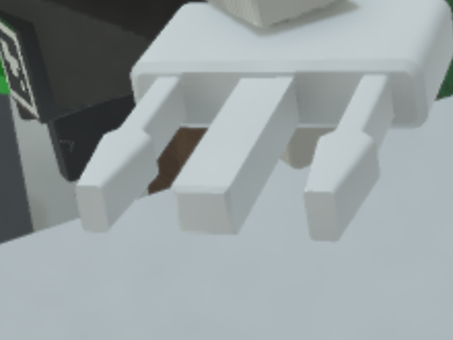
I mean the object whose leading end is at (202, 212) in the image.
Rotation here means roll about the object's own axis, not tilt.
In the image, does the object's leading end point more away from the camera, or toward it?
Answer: Toward
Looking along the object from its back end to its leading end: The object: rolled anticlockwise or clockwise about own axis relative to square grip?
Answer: Anticlockwise
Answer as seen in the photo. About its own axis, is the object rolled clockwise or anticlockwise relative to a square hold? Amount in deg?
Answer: Clockwise, 5°
